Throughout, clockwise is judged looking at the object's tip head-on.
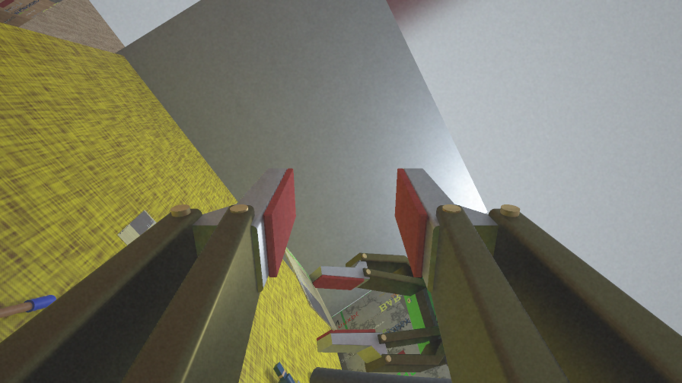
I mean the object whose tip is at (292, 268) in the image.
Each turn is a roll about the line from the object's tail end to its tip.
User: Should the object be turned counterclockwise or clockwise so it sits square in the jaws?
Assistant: clockwise
